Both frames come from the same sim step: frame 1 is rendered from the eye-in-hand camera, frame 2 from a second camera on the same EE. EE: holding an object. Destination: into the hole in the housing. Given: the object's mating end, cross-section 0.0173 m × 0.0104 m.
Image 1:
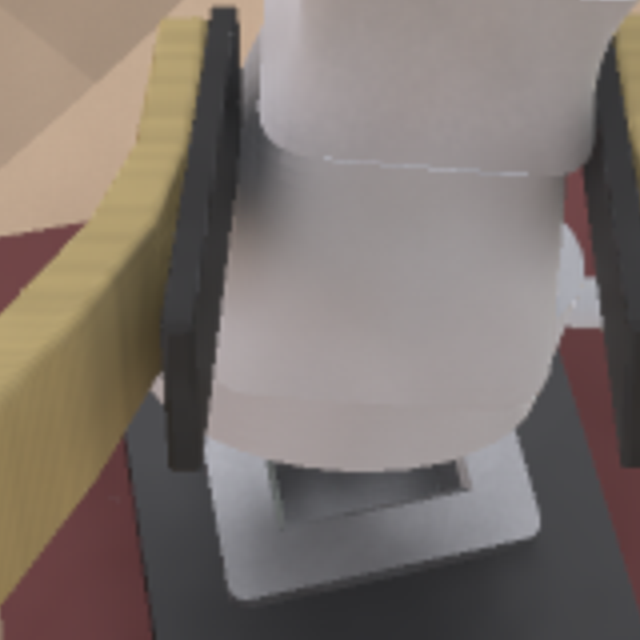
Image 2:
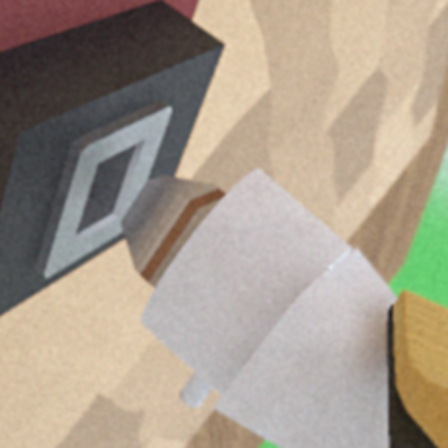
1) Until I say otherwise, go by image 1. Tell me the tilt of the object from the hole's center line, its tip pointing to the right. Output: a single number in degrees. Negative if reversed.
-6
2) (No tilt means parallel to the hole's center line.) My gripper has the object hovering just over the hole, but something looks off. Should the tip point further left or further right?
Further right.
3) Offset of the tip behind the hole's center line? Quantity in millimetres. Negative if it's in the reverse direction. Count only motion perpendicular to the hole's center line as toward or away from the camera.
-2
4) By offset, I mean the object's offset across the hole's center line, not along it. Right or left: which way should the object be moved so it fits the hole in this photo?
right
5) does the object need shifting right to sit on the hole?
yes
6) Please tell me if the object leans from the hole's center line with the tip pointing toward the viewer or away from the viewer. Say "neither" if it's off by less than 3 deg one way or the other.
neither
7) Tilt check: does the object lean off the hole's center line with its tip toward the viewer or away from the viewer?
toward
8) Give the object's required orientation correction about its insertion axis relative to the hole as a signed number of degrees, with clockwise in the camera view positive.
-13°
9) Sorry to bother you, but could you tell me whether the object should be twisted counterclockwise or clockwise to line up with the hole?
Counterclockwise
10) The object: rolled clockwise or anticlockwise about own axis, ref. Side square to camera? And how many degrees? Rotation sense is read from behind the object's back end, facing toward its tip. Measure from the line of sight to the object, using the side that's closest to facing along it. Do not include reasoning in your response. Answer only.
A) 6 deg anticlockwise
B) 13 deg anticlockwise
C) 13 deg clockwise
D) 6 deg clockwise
B
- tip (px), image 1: (323, 436)
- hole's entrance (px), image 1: (363, 450)
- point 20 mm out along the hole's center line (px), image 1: (372, 352)
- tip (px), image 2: (142, 198)
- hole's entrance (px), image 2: (108, 192)
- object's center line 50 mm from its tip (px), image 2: (360, 389)
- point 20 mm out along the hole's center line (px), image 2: (195, 257)
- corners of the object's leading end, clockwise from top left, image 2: (146, 181), (164, 174), (138, 214), (120, 222)
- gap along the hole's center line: 7 mm
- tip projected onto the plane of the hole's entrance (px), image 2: (111, 175)
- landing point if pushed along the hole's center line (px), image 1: (321, 469)
